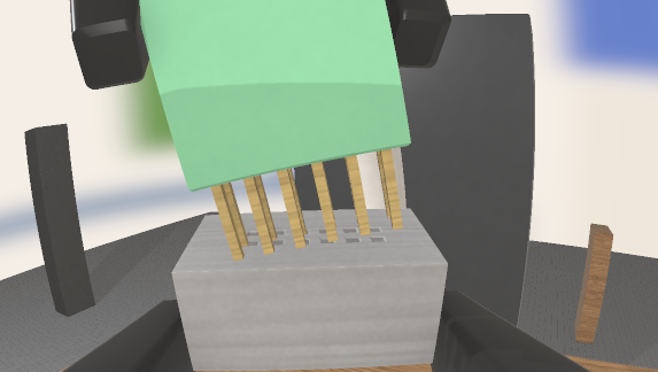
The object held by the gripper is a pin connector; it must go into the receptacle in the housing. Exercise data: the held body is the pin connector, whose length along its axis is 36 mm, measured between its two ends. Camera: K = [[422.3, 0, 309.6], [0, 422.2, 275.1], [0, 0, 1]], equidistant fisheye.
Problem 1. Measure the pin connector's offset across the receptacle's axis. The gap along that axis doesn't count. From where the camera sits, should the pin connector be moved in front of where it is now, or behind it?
behind
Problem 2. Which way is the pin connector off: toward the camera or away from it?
Toward the camera, 11.8 mm.
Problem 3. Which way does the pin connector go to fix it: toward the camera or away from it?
Away from the camera, 11.8 mm.
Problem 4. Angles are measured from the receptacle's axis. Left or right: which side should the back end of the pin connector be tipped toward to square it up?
Right
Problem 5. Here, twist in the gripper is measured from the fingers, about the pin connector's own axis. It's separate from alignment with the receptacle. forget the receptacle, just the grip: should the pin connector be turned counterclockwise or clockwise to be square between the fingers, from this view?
counterclockwise
